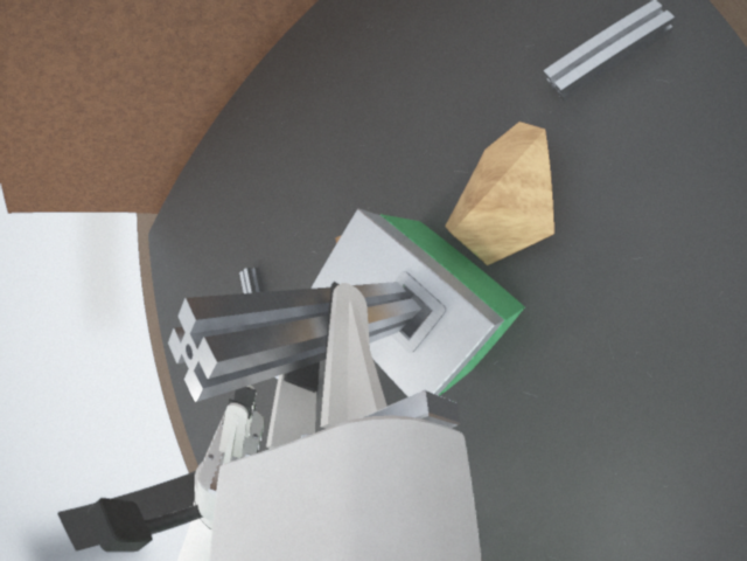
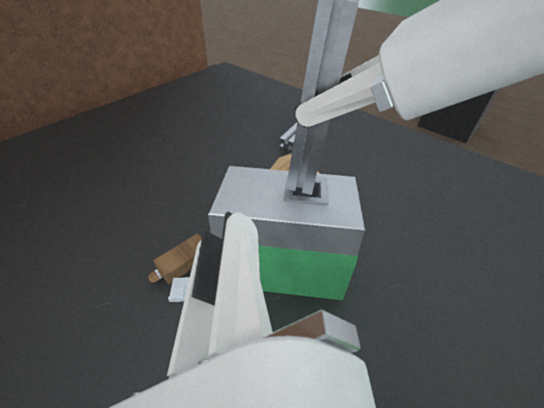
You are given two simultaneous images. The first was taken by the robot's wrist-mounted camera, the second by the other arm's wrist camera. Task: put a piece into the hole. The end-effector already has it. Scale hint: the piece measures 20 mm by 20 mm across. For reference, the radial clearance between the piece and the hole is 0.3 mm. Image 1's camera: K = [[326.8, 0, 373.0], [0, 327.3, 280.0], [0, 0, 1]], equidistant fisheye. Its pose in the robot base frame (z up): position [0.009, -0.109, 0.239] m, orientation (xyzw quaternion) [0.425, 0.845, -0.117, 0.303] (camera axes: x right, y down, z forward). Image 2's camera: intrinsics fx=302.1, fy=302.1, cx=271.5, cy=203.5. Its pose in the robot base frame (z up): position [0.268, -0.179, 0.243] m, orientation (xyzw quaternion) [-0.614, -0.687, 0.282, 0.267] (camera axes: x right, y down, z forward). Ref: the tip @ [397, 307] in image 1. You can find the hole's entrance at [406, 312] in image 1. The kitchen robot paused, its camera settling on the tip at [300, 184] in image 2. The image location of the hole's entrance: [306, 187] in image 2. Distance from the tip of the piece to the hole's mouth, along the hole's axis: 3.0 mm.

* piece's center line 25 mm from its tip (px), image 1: [374, 312]
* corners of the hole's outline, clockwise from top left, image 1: [404, 286], [430, 310], [408, 338], [384, 313]
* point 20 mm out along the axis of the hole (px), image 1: [387, 315]
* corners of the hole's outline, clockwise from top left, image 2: [294, 179], [319, 181], [319, 197], [292, 194]
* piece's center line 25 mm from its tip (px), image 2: [306, 156]
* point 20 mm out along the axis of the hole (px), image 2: [309, 165]
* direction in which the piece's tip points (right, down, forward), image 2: [-0.11, 0.77, 0.63]
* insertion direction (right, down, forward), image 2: [-0.03, 0.78, 0.63]
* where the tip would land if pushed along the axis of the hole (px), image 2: [300, 187]
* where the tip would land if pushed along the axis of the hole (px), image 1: [400, 307]
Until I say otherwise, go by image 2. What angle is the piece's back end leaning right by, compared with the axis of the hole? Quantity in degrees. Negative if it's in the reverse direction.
4.6
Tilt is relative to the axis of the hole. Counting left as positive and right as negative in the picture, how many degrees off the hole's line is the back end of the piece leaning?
-4.6°
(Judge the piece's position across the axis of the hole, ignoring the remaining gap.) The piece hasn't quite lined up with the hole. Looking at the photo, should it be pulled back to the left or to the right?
It should be pulled back to the right.
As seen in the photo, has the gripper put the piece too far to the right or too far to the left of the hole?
It has put it too far to the left.
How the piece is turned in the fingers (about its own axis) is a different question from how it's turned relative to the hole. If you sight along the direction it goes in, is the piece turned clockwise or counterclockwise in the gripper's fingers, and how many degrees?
Counterclockwise, 11.8 degrees
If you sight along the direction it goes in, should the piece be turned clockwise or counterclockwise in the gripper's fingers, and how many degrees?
Clockwise, 11.8 degrees
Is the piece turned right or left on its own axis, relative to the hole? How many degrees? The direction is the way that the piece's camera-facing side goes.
7.3 degrees left
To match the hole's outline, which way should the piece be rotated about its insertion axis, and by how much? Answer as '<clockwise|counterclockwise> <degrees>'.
counterclockwise 7.3
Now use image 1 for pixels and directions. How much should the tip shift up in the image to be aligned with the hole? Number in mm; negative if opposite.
-3
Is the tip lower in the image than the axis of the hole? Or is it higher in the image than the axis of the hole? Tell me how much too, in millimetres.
3 mm higher
